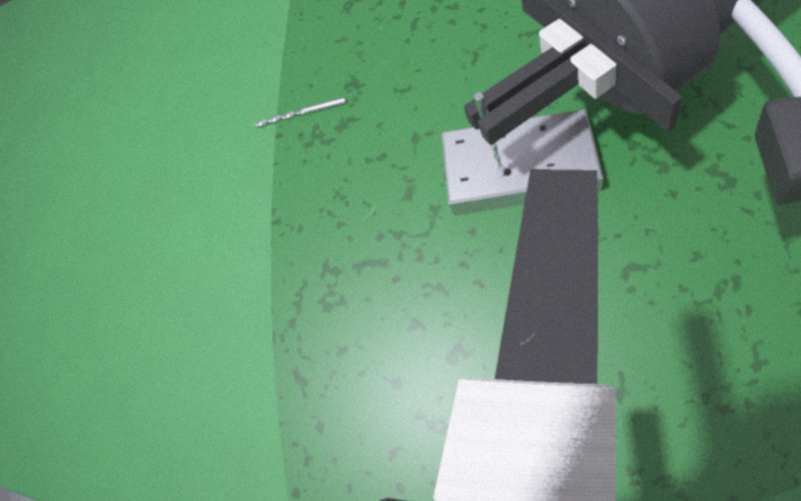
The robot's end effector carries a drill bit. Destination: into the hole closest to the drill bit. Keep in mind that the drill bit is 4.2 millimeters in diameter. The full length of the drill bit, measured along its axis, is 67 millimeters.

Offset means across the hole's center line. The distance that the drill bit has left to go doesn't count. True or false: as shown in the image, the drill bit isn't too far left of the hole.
False
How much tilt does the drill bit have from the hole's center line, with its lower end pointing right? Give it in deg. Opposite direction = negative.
+2
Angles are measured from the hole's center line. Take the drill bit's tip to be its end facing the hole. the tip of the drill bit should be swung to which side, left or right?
left
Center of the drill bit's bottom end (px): (500, 172)
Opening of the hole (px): (507, 172)
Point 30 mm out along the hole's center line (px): (502, 144)
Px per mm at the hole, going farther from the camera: 1.7
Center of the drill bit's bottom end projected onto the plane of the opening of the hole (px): (501, 174)
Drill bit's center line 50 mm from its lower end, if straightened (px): (490, 123)
